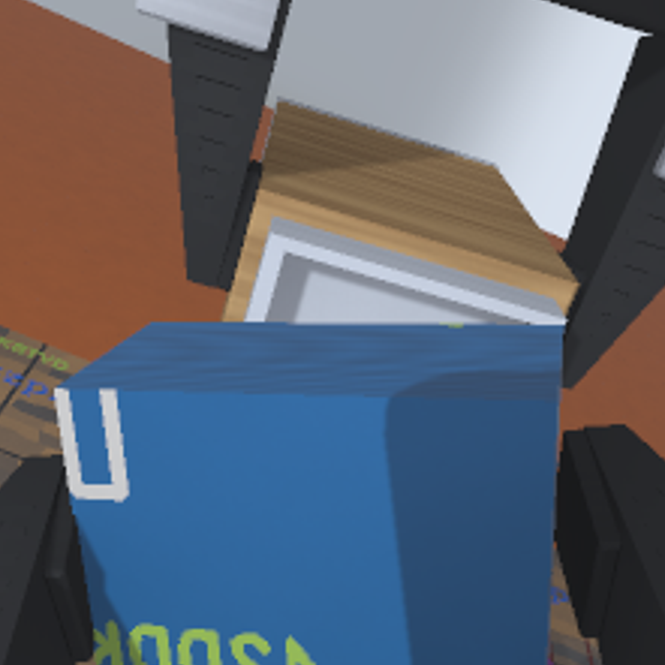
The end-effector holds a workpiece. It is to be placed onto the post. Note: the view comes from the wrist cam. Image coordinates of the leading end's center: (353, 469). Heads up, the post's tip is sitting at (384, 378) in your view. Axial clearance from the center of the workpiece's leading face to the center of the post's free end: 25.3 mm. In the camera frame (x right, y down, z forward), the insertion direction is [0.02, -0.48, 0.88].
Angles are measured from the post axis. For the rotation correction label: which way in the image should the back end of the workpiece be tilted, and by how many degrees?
Right, 12.5°
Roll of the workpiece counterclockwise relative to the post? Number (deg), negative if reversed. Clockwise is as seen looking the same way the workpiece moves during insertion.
20.2
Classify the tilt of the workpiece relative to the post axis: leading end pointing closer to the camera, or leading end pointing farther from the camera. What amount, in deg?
Farther, 6.4 deg
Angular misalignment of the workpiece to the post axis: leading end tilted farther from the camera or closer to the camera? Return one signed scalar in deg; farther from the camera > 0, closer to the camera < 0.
6.4
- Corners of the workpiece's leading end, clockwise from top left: (152, 321), (563, 323), (550, 615), (182, 587)
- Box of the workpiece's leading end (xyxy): [152, 321, 563, 615]
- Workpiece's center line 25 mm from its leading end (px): (302, 566)
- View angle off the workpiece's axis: 25.1 deg
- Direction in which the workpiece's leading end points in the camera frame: [0.25, -0.39, 0.89]
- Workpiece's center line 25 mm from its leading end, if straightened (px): (361, 589)
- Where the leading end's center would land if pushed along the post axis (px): (348, 385)
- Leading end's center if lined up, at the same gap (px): (396, 462)
